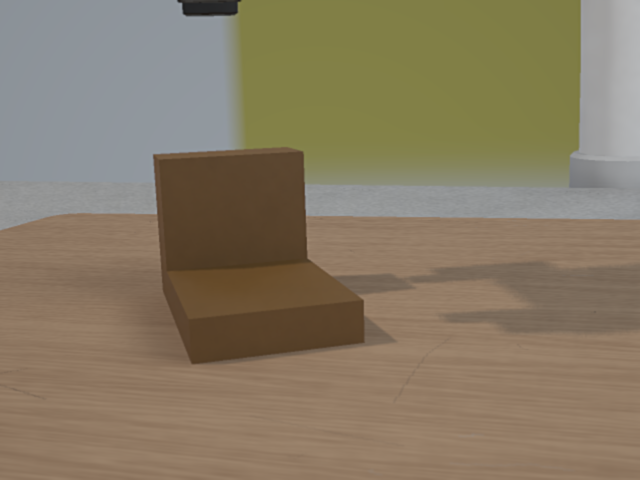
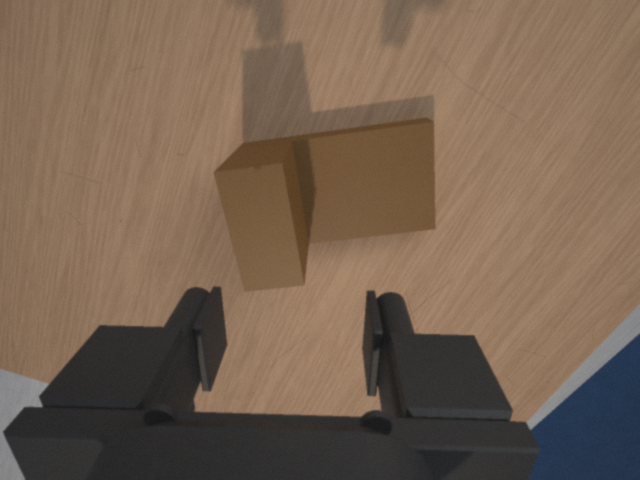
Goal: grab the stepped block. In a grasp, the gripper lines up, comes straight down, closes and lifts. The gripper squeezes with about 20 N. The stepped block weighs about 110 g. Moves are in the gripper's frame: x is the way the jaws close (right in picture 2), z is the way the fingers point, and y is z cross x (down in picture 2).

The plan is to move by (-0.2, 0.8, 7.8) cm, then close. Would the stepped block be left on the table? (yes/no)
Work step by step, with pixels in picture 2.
Open fingertips: (262, 230) and (346, 232)
Their height above the table: 2.9 cm
Way in: a finger hits the stepped block at (250, 276).
Answer: yes
